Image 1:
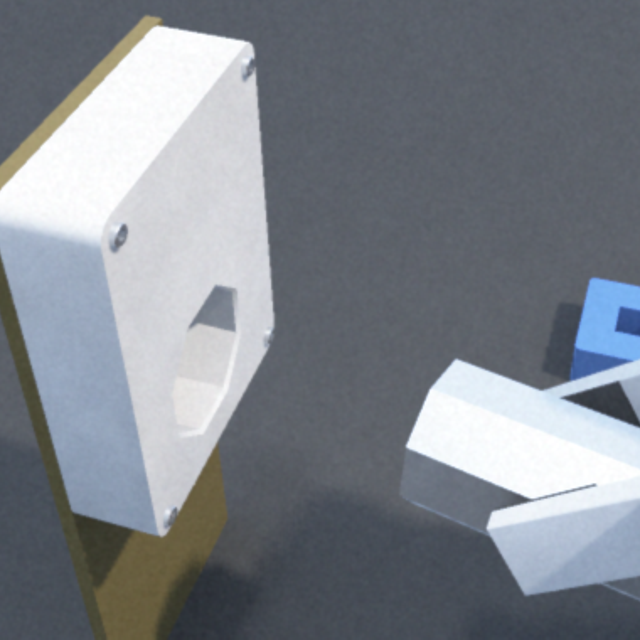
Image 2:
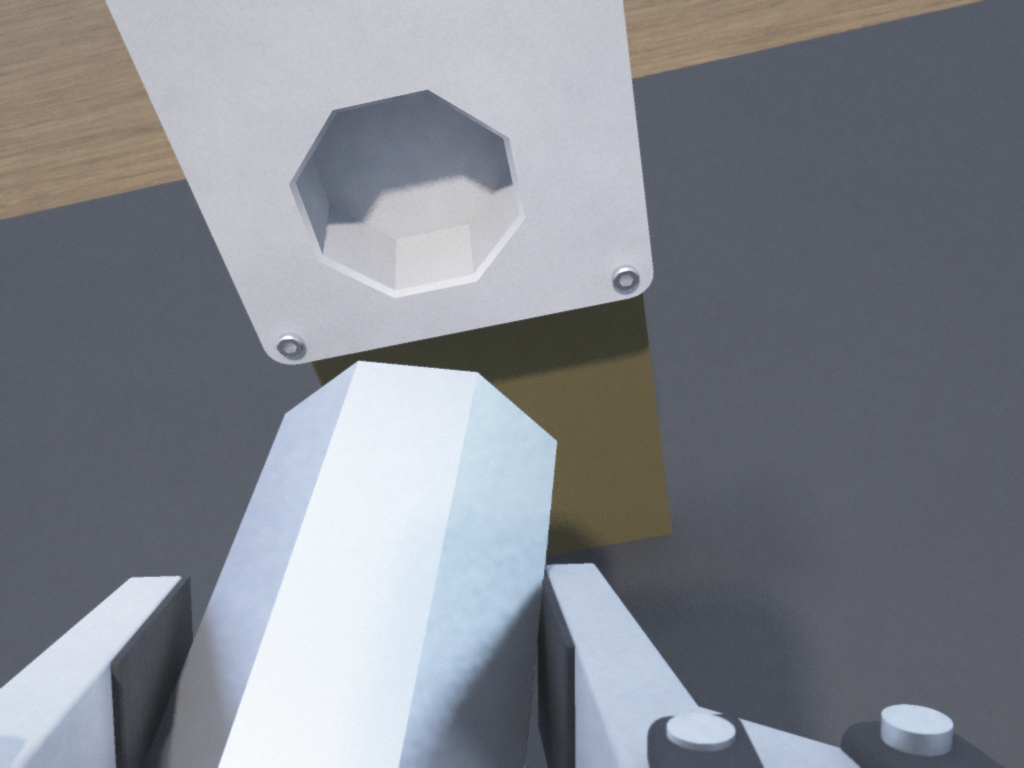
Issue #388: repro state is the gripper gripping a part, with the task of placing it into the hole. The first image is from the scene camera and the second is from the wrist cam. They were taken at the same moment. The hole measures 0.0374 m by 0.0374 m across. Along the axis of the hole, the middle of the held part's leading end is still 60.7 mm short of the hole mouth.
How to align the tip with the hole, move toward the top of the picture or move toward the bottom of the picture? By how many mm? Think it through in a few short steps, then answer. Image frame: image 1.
Tip at (434, 431), hole at (209, 360)
Gap along the axis ≈ 60.7 mm
Pushed straight in, it lands at (211, 377)
Its miss has a component of 15.3 px toward the bottom of the picture
Scale that way ≈ 3.88 px/mm
Offset = 15.3 / 3.88 = 3.9 mm
Answer: up, 3.9 mm
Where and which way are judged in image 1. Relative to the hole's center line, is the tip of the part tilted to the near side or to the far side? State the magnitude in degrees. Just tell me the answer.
far side, 7°
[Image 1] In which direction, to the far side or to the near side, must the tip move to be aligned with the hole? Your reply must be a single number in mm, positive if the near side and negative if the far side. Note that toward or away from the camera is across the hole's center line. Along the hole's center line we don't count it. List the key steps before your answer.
Image 1: tip at (434, 431), hole at (209, 360)
Image 2: tip at (421, 466), hole at (409, 201)
Let g be the gap along the axis, d the offset away from image 1's camera, and s the offset downward in image 1
s ≈ 3.9 mm
In image 1 it looks 58.8 mm out along the axis: 0.94 g + 0.34 d = 58.8
In image 2 it looks 1.8 mm across the axis (right is positive): 0.81 d - 0.58 s = 1.8
Solving: g = 60.7 mm, d = 5.0 mm
Answer: 5.0
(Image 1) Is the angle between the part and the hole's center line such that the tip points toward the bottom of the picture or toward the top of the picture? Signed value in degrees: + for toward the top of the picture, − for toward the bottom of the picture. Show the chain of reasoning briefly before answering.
Tip at (434, 431)
30 mm back along its center line: (545, 476)
If it were straight, that would be at (551, 460)
The difference has a component of 16.8 px toward the bottom of the picture
At about 4.16 px/mm, that's 16.8 / 4.16 = 4.0 mm
Its tail end leans asin(4.0 / 30) = 8° that way, so its tip points toward the top of the picture
Answer: 8
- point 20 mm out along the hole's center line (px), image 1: (281, 378)
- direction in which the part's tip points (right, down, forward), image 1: [-0.89, -0.30, 0.34]
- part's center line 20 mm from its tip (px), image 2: (392, 587)
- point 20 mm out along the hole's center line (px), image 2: (409, 263)
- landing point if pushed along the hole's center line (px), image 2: (419, 231)
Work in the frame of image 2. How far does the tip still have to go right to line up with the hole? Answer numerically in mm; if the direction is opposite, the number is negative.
-1.7
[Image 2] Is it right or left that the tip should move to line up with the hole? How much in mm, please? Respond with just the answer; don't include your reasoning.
left, 1.7 mm
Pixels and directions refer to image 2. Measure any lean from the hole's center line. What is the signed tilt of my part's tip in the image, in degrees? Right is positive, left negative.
10°
